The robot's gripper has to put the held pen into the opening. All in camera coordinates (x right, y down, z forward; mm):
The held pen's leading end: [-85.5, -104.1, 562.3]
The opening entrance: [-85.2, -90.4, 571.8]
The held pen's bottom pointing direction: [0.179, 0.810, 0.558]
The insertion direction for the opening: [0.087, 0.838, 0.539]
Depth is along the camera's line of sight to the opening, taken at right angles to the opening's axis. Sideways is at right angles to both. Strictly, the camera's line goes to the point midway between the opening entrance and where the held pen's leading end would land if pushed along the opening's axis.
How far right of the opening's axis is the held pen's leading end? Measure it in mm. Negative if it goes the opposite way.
1.1
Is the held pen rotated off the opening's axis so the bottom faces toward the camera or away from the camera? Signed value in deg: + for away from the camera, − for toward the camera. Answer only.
0.8
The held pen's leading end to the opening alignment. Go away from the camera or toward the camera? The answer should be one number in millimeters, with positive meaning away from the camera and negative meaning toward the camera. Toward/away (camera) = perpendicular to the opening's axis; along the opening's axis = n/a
0.9
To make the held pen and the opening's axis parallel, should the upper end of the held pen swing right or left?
right
